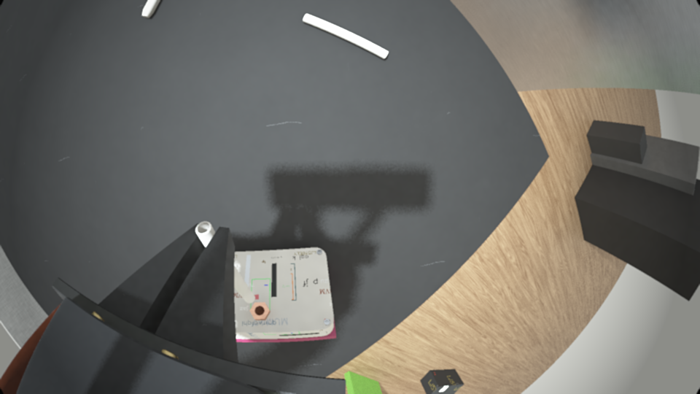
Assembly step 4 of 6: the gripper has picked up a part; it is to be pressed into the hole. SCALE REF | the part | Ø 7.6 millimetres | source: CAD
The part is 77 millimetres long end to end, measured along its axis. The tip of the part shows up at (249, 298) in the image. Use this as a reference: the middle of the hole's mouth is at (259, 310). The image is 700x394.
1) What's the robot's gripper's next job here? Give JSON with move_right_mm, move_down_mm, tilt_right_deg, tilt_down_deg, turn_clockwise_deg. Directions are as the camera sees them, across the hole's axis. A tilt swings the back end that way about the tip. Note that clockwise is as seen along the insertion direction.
{"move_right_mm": 0.0, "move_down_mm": -0.1, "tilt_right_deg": 0, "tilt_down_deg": 0, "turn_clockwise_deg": 0}
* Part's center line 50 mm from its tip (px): (223, 260)
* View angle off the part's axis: 27 degrees
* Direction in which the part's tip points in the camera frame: [-0.06, 0.70, 0.71]
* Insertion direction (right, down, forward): [-0.06, 0.70, 0.71]
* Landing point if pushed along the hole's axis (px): (259, 310)
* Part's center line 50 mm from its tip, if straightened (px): (223, 261)
